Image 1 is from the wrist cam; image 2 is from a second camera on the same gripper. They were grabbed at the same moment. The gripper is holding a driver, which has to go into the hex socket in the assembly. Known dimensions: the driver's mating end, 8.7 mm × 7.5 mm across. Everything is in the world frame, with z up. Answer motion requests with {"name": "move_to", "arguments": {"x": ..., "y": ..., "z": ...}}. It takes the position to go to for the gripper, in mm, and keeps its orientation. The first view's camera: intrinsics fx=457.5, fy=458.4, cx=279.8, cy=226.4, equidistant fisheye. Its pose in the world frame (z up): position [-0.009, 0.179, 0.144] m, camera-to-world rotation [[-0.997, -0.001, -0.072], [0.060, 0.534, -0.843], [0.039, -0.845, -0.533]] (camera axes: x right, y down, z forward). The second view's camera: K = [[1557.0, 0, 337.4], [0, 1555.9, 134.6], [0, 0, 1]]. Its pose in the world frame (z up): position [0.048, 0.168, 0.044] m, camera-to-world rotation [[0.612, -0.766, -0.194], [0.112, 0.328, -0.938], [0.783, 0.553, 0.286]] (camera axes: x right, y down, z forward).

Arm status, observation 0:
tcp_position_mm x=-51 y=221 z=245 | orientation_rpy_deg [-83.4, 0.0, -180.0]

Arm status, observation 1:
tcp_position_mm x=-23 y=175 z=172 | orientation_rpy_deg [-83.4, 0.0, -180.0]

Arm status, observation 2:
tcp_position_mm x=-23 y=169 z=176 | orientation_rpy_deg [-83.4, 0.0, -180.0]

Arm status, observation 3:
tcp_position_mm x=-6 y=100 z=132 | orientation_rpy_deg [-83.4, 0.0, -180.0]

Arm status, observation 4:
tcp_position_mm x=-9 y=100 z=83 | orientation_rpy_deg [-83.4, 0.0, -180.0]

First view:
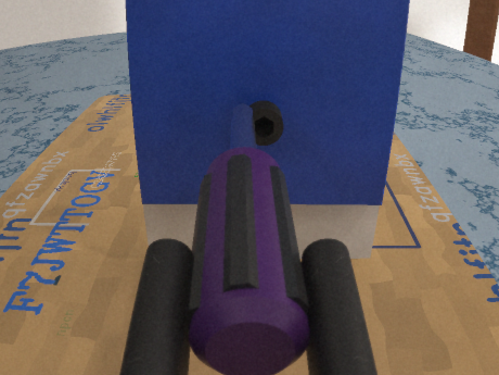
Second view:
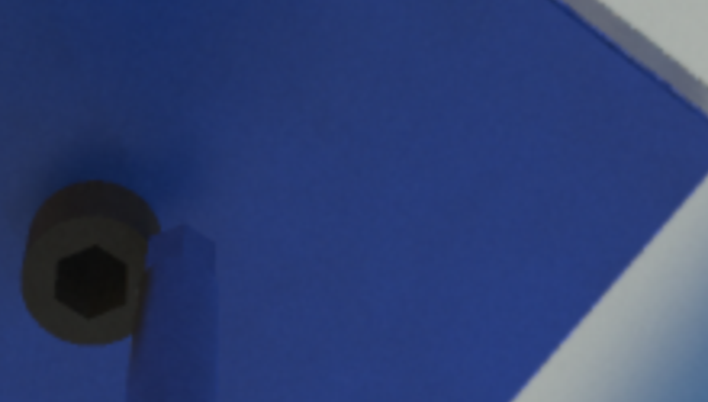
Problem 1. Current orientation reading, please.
[-83.4, 0.0, -180.0]

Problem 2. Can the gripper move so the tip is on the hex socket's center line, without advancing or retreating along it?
{"name": "move_to", "arguments": {"x": -17, "y": 100, "z": 77}}

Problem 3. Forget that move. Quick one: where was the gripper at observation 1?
x=-23 y=175 z=172

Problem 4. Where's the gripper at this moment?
x=-9 y=100 z=83
